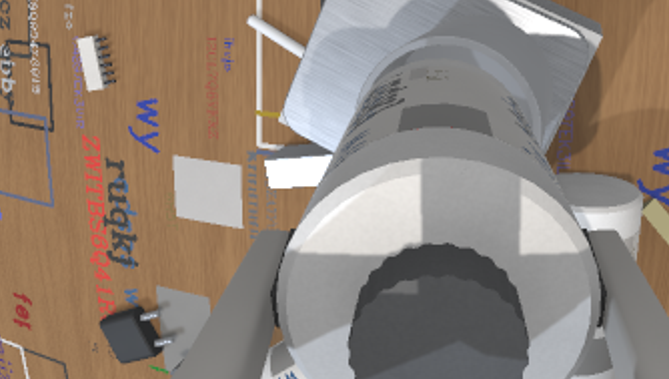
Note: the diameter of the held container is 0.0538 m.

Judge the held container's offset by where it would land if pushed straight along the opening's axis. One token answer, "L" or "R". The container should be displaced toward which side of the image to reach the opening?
L
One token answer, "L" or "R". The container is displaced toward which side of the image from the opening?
R
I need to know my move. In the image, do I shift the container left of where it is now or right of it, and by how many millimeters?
Left of it, 1.3 mm
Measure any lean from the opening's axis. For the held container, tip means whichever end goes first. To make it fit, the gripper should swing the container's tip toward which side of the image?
Right
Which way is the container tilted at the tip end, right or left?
Left
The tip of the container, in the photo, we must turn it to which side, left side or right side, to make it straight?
right
